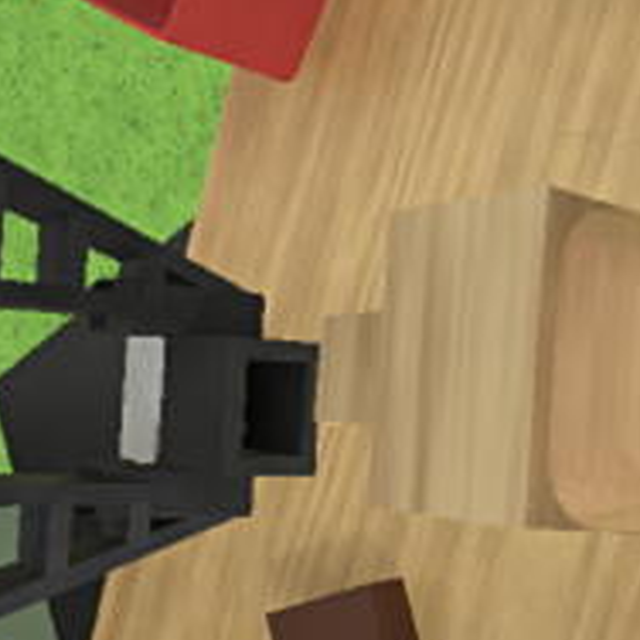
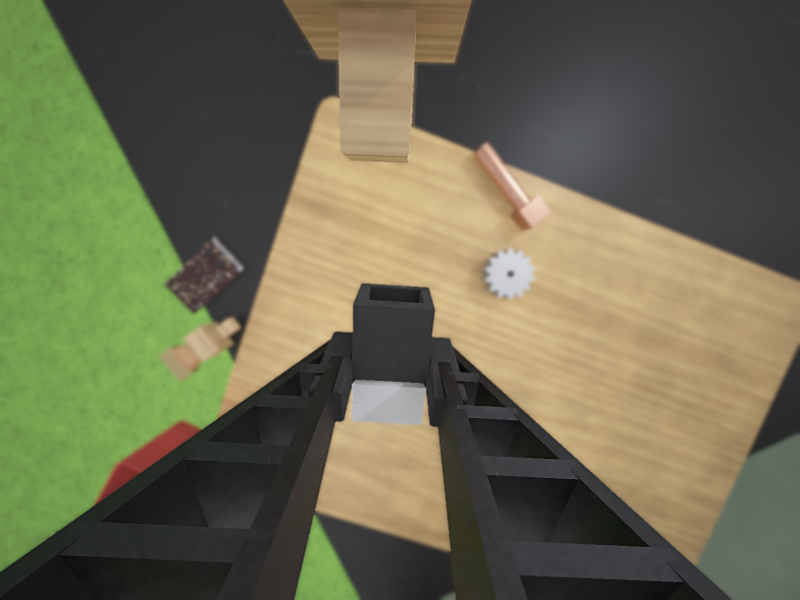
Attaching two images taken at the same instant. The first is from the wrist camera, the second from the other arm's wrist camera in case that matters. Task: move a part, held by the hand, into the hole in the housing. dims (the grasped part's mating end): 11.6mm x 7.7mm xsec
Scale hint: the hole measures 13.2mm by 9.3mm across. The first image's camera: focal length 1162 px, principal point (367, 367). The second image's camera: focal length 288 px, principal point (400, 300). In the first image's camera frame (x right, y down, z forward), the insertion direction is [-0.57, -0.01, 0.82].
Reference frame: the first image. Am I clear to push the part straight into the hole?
No. Tilt the part's rear end 5 degrees towards the camera, pivoting on its leading end. Turn it 3 degrees counterclockwise, as seen from its rear end. Move the part 5 mm down in the image and 8 mm away from the camera. Then push it straight in.

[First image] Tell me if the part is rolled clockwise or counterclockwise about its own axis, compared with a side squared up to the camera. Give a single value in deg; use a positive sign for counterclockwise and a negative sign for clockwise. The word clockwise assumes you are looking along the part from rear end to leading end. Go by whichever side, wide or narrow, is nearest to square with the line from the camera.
-6
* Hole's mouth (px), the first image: (275, 407)
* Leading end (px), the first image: (344, 372)
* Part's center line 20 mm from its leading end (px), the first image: (473, 371)
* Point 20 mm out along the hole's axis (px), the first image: (359, 413)
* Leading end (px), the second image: (377, 158)
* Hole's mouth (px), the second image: (394, 294)
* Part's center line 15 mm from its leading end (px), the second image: (379, 58)
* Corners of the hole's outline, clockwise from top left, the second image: (369, 286), (420, 289), (423, 302), (365, 299)
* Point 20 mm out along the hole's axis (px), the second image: (400, 208)
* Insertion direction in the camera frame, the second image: [-0.06, 0.93, 0.37]
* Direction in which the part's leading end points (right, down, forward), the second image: [-0.04, 0.95, 0.30]
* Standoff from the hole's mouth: 29 mm
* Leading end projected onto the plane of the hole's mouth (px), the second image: (372, 306)
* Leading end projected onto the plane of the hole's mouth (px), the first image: (221, 369)
